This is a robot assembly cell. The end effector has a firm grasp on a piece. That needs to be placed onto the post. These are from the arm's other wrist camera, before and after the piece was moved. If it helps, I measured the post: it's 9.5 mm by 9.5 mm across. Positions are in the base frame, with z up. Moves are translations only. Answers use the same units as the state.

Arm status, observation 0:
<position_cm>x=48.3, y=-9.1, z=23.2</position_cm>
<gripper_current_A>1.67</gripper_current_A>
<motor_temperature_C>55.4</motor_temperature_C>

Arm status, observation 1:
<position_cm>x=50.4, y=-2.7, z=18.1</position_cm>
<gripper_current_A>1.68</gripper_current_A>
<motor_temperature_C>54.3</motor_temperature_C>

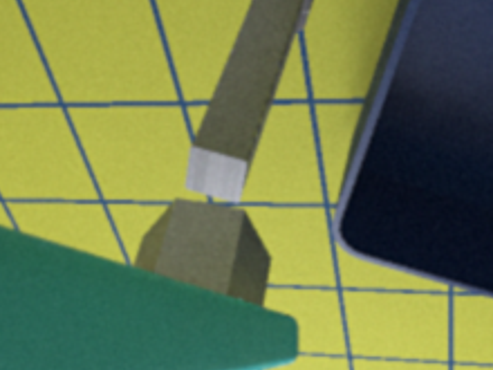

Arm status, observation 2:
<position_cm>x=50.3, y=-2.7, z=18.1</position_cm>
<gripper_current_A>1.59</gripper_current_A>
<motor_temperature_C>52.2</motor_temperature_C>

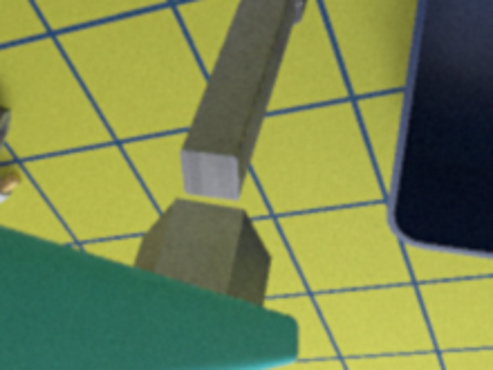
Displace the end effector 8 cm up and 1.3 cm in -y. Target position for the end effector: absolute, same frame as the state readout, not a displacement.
x=50.3, y=-4.0, z=26.1
